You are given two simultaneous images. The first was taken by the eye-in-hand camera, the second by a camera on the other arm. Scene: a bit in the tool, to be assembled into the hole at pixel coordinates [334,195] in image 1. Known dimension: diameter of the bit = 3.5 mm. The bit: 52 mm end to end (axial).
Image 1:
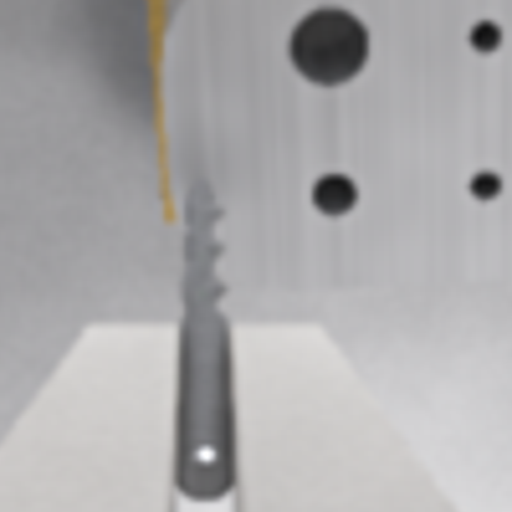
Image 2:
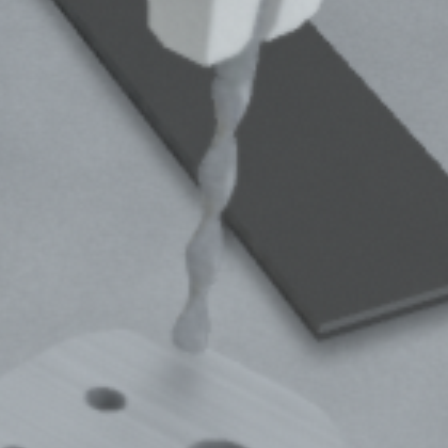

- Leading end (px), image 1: (204, 197)
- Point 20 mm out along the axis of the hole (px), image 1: (352, 280)
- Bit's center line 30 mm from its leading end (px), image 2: (236, 62)
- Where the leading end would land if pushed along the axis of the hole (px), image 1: (204, 192)
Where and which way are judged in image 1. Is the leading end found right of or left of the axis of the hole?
Left
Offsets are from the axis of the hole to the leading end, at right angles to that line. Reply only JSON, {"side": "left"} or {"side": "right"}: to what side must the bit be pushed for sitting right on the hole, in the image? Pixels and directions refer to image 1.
{"side": "right"}
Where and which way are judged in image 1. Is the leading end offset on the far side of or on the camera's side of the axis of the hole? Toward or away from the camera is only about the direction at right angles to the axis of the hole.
Camera's side
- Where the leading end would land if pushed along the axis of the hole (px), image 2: (185, 358)
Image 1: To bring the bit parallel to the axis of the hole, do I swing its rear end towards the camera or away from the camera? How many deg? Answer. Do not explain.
Away, 0.5°
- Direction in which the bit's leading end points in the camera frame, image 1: [0.00, -0.40, 0.92]
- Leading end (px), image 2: (187, 347)
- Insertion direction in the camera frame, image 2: [-0.10, 0.87, 0.49]
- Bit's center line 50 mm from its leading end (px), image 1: (204, 463)
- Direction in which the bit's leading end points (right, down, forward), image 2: [-0.10, 0.86, 0.49]
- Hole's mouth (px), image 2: (105, 399)
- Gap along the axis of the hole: 1.2 mm
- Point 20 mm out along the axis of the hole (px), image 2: (133, 209)
